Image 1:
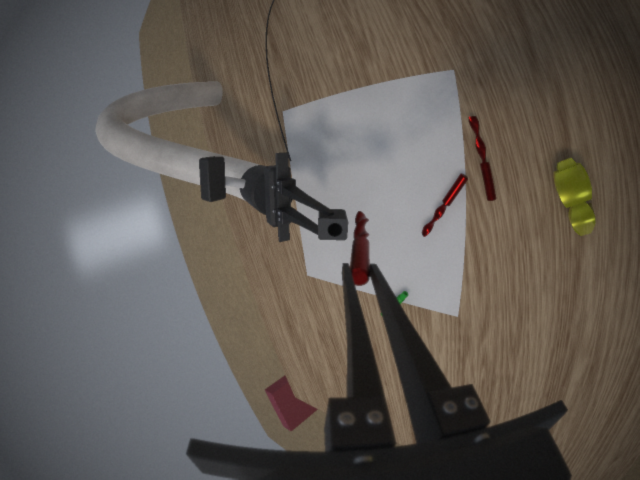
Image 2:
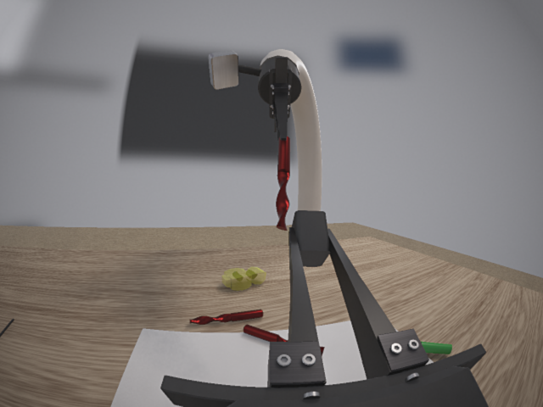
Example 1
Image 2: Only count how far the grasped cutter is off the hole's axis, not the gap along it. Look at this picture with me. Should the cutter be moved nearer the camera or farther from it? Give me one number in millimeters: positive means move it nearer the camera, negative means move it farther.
+21.5 mm

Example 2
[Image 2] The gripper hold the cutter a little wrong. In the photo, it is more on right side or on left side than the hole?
Left side

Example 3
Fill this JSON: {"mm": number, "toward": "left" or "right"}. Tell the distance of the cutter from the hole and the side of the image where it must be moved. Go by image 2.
{"mm": 20.9, "toward": "right"}

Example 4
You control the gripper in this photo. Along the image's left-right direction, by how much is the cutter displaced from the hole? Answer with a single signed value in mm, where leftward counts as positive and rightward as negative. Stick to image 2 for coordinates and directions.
+20.9 mm

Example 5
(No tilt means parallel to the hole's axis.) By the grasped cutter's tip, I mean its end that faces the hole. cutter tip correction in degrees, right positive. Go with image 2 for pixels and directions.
3

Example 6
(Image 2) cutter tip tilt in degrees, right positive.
-3

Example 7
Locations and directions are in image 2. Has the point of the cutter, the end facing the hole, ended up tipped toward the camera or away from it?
Away from it
